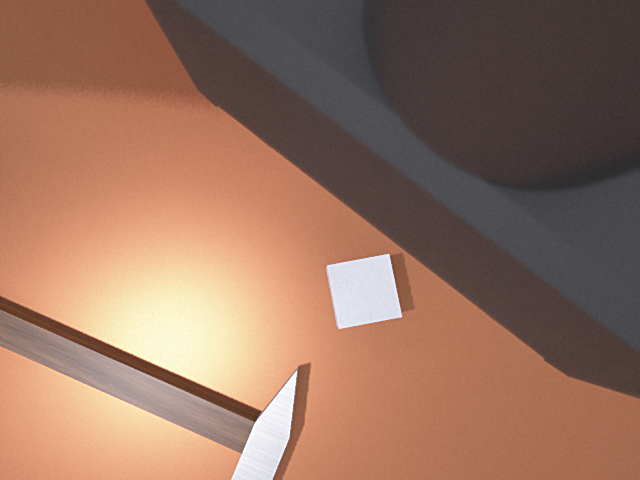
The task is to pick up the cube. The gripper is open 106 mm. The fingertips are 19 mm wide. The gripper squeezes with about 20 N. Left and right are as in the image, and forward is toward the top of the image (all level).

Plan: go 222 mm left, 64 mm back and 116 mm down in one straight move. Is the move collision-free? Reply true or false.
false
